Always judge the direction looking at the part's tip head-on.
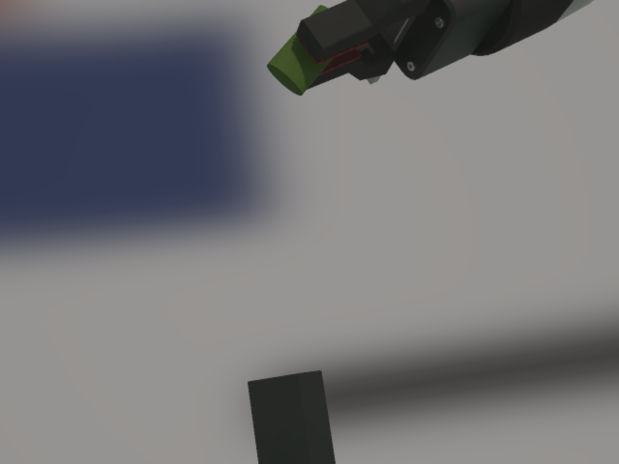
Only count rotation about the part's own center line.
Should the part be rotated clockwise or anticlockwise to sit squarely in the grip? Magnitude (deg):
Anticlockwise, 11.0 degrees
